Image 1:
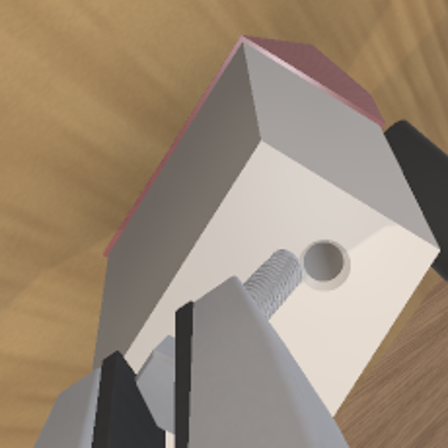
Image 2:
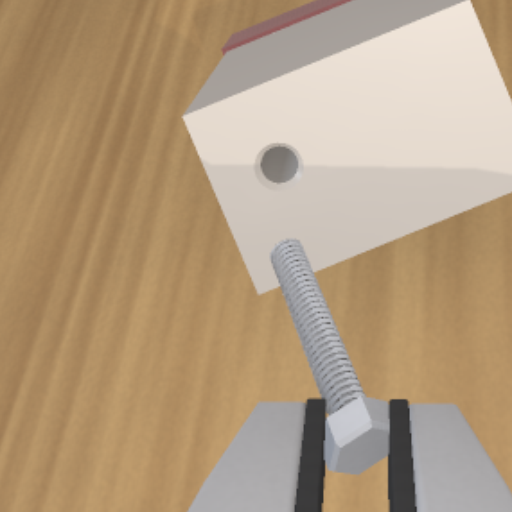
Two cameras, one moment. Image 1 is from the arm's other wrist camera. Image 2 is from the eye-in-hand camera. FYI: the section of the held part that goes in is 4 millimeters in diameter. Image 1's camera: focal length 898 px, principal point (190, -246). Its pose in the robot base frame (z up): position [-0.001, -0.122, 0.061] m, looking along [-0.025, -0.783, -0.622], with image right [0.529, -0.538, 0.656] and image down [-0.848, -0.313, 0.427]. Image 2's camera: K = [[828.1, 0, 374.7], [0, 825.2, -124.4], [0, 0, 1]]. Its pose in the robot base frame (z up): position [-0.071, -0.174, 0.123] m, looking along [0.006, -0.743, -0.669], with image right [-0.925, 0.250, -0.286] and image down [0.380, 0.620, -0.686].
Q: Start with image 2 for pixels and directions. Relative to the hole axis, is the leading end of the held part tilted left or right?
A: left

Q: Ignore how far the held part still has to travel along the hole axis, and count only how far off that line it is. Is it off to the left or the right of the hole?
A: right

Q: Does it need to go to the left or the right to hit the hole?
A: left

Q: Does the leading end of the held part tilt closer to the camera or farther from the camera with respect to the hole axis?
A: closer

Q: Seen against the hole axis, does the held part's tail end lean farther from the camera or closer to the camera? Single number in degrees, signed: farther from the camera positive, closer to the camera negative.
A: 17

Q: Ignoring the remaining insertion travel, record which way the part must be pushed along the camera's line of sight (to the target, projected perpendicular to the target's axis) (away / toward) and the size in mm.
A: Toward, 6.2 mm
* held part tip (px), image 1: (287, 267)
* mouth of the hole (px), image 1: (324, 265)
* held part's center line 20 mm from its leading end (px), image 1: (191, 371)
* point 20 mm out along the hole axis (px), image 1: (358, 394)
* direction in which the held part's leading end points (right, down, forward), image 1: [0.51, 0.04, 0.86]
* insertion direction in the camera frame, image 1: [-0.01, -0.03, 1.00]
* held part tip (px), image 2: (285, 250)
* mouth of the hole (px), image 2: (278, 166)
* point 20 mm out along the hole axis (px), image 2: (257, 244)
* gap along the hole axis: 7.8 mm
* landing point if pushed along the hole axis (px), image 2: (291, 220)
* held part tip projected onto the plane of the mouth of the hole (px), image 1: (279, 227)

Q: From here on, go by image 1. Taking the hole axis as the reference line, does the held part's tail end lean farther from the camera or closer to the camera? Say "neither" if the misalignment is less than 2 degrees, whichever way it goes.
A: closer

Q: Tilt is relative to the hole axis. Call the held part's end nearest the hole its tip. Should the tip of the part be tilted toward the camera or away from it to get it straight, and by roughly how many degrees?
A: Toward the camera, 12°
